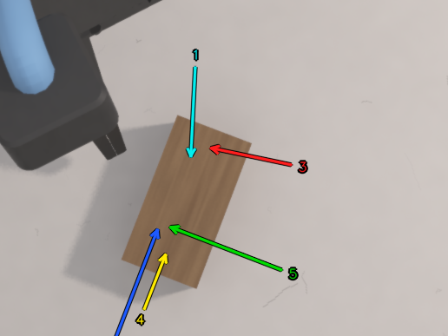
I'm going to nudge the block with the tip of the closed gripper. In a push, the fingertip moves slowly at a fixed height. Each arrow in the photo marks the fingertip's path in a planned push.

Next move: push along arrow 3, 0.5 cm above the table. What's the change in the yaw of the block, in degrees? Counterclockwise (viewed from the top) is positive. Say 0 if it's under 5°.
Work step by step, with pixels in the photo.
The push goes from [290, 164] to [211, 148].
In the photo, it goes mostly left.
The center of mass is at [186, 202].
The push's line passes above the center of mass.
Pushing left, above the center of mass, turns it counterclockwise.
Answer: 28
